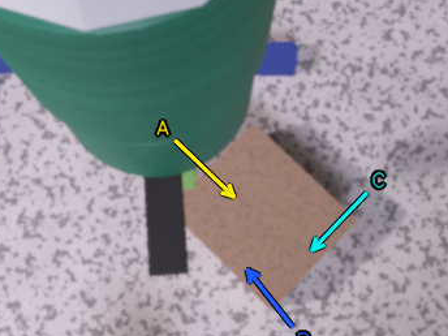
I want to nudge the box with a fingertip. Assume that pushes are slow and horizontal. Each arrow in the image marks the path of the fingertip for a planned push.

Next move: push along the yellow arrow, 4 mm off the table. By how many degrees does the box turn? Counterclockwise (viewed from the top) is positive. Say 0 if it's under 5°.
0
